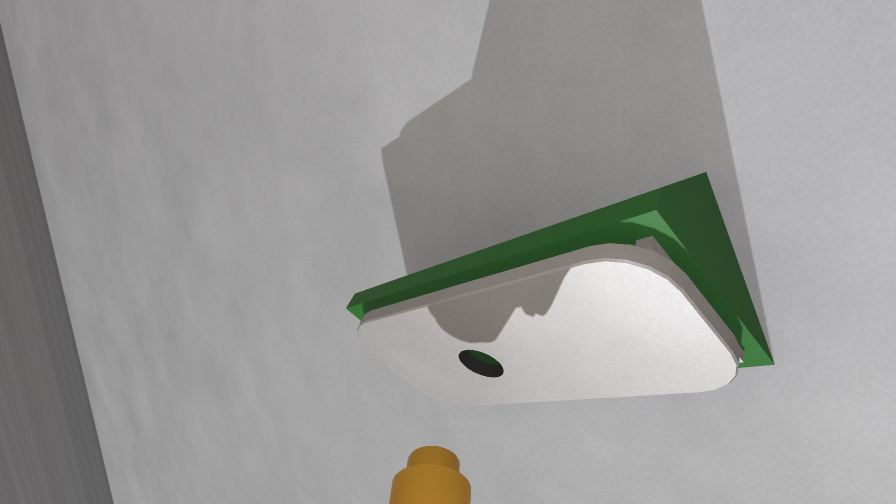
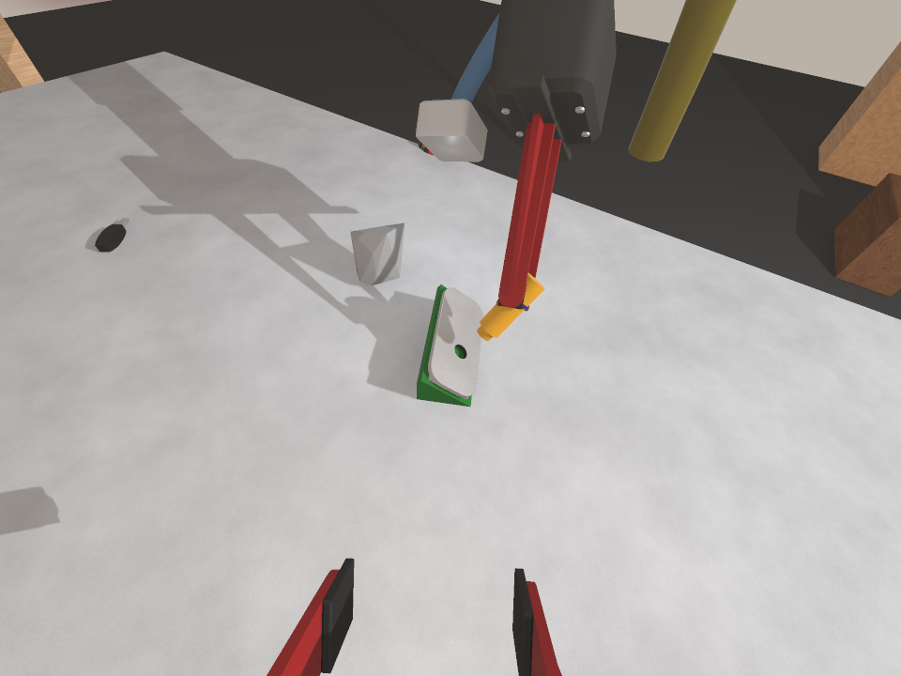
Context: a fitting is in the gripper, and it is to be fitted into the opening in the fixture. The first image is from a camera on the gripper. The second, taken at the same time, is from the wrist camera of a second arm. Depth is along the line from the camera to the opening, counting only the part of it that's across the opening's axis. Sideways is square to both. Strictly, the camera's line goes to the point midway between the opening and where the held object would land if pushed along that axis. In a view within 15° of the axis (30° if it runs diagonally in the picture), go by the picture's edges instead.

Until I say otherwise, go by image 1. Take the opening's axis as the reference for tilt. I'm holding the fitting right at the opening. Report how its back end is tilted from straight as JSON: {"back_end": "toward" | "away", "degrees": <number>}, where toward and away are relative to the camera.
{"back_end": "toward", "degrees": 18}

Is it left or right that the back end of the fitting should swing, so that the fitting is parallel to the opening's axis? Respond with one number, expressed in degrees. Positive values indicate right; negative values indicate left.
-16

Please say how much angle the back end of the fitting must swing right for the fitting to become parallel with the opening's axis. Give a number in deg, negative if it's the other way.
-16
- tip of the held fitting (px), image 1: (433, 460)
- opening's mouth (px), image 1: (480, 363)
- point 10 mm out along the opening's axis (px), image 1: (466, 399)
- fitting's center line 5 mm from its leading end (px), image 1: (431, 482)
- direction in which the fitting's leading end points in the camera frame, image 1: [0.06, -0.59, 0.80]
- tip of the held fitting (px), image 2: (482, 335)
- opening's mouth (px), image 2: (460, 351)
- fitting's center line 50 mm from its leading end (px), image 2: (534, 281)
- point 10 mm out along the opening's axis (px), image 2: (469, 345)
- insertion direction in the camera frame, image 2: [-0.62, 0.44, 0.65]
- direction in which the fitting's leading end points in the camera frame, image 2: [-0.64, 0.69, 0.33]
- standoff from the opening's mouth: 25.9 mm
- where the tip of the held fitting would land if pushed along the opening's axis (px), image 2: (459, 351)
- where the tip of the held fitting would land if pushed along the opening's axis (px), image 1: (475, 360)
